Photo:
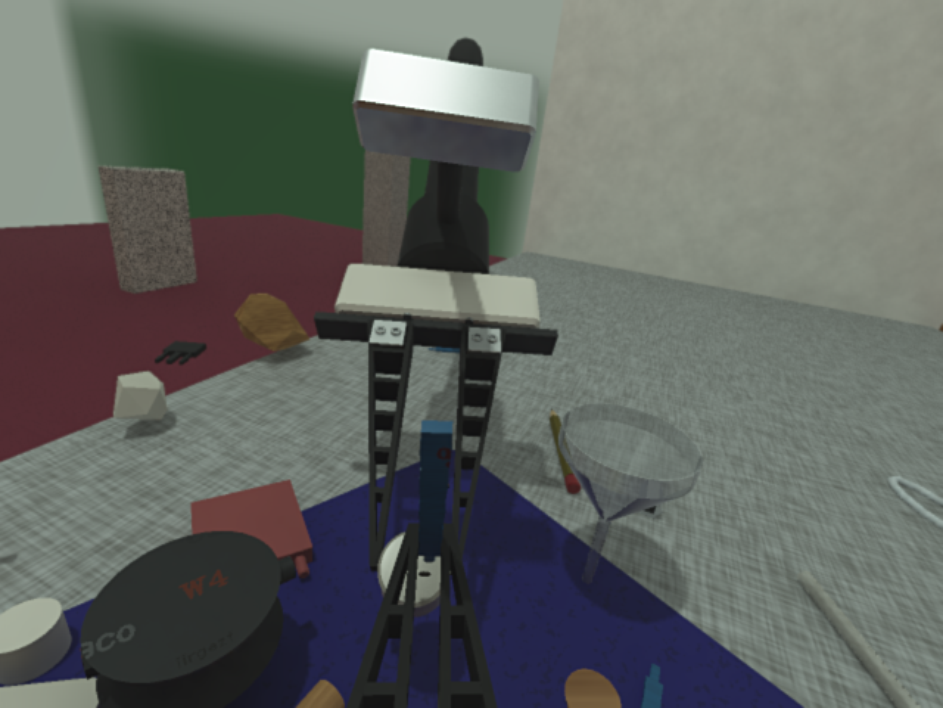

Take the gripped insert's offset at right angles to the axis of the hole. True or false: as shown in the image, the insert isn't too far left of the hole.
True
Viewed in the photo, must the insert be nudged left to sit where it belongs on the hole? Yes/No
Yes
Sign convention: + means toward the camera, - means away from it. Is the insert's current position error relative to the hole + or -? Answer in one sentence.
The error is +.
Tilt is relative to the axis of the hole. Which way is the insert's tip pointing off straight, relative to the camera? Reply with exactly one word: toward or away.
toward
